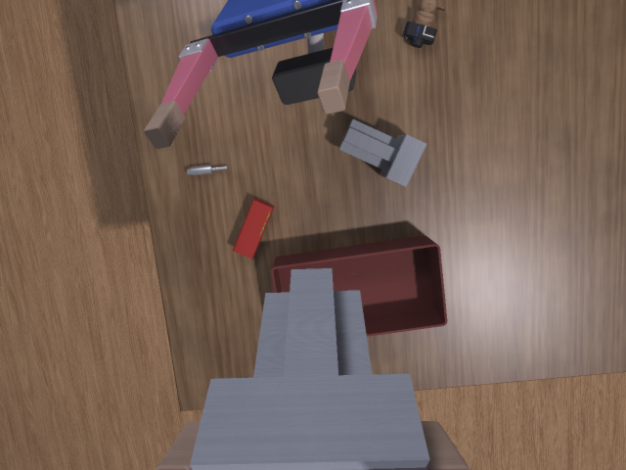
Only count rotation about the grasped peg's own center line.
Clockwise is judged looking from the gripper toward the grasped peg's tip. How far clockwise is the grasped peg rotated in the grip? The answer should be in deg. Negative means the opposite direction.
-2
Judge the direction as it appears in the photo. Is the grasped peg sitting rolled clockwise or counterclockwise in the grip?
Counterclockwise
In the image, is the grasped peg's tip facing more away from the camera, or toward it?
Away
